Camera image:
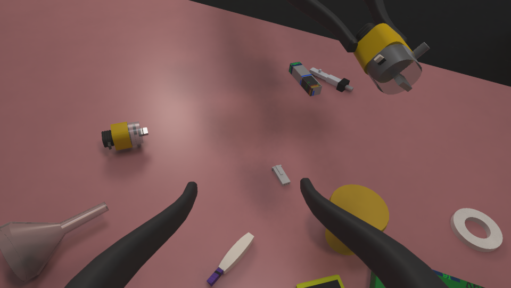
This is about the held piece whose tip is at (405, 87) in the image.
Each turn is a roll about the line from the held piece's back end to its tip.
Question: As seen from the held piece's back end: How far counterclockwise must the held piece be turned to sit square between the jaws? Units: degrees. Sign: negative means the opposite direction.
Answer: -31
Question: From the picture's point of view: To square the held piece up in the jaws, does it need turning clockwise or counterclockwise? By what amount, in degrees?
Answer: 31° counterclockwise
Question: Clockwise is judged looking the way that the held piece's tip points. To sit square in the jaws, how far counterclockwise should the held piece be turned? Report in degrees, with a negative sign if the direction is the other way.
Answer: -31
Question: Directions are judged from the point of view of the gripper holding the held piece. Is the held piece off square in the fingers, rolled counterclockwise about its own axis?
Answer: Yes
